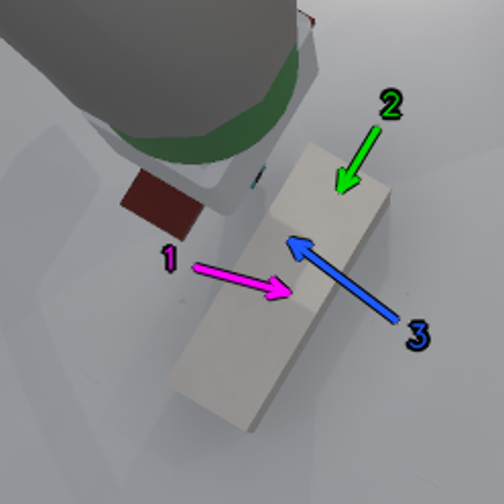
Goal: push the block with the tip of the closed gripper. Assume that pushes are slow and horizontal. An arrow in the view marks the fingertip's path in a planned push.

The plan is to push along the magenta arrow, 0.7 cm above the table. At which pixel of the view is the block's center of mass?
(281, 290)

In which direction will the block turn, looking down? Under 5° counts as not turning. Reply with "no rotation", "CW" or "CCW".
no rotation
